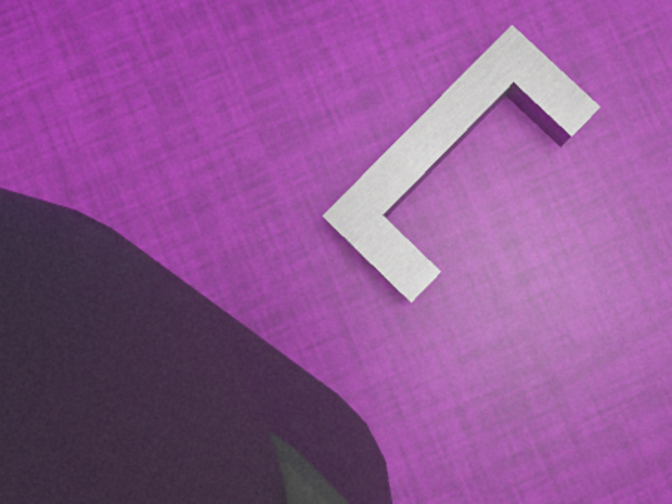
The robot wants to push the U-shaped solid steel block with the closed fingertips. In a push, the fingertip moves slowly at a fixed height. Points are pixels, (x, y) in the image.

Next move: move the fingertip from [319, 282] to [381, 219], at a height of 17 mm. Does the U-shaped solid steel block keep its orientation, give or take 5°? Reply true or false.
true
